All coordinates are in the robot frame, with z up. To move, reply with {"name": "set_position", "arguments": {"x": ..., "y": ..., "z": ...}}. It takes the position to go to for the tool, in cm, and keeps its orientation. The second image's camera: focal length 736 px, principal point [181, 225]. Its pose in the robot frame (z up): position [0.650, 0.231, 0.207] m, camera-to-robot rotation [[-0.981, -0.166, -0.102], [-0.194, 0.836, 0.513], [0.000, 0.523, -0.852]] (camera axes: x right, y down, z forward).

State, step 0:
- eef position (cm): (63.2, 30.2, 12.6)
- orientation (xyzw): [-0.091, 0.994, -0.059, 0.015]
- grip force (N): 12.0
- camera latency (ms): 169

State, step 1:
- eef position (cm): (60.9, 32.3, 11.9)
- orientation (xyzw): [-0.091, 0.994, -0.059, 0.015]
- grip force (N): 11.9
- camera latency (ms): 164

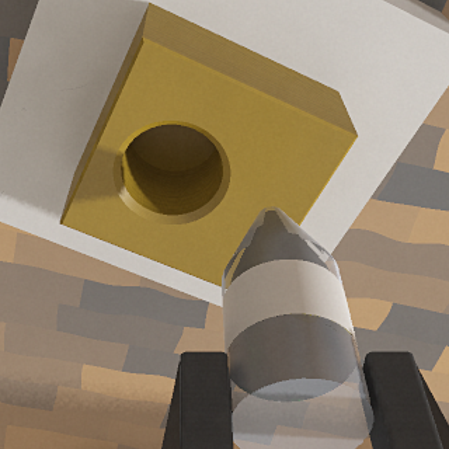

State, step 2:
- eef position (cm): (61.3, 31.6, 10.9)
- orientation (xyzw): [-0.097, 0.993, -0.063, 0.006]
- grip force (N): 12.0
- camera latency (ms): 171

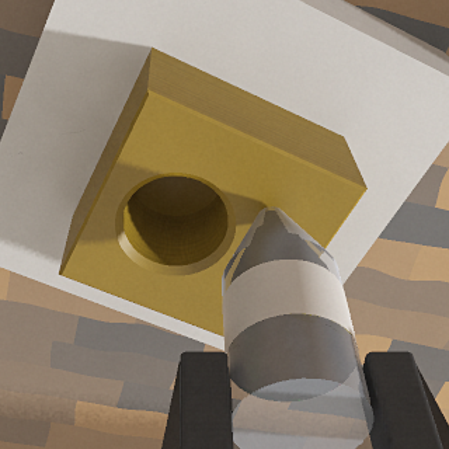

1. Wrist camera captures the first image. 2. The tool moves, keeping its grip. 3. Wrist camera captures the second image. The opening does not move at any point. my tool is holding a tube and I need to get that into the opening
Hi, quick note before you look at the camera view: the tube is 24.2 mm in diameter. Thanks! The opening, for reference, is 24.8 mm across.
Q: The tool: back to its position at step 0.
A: {"name": "set_position", "arguments": {"x": 63.2, "y": 30.2, "z": 12.6}}

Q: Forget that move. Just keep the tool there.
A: {"name": "set_position", "arguments": {"x": 61.3, "y": 31.6, "z": 10.9}}

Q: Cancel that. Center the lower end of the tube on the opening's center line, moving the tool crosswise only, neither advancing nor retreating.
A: {"name": "set_position", "arguments": {"x": 63.4, "y": 32.4, "z": 10.9}}
